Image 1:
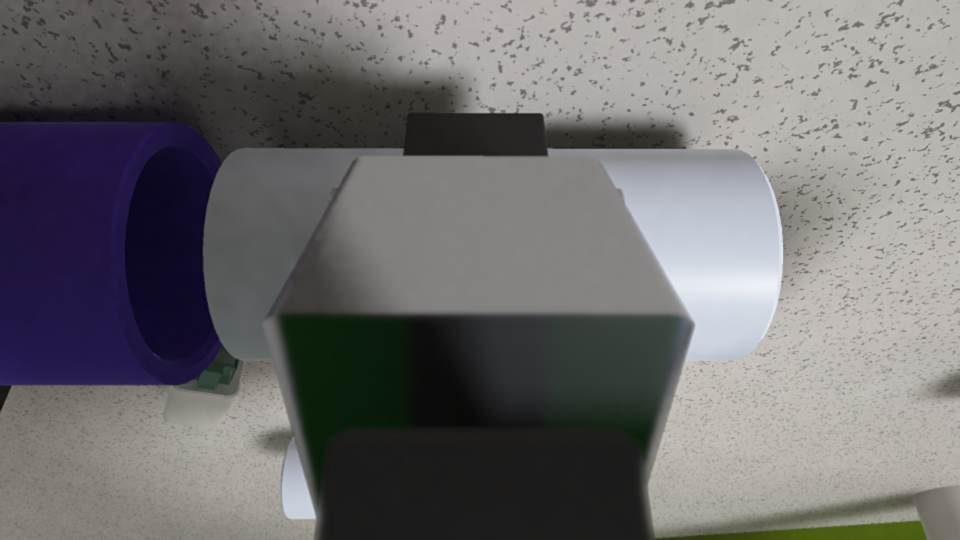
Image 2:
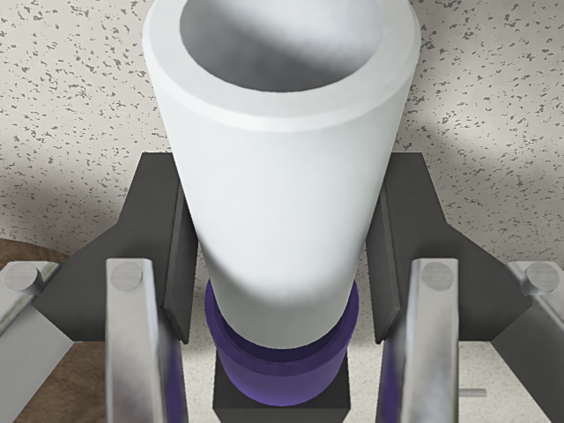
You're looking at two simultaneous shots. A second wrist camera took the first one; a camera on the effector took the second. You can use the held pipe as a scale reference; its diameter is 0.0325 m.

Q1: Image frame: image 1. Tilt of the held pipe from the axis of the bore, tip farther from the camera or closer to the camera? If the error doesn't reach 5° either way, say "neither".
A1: neither
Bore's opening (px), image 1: (190, 254)
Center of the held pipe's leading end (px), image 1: (250, 254)
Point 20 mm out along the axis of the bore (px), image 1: (319, 254)
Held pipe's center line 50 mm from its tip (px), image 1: (572, 255)
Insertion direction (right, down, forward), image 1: [-1.00, 0.00, 0.00]
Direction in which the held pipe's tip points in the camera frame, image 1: [-1.00, 0.00, 0.00]
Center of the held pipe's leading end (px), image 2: (282, 282)
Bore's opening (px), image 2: (281, 297)
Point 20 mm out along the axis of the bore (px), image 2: (281, 262)
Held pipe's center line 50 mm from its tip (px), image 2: (281, 153)
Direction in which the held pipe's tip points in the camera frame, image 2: [0.00, 0.53, 0.85]
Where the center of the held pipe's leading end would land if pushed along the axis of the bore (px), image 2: (282, 296)
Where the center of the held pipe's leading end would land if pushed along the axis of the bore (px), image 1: (191, 254)
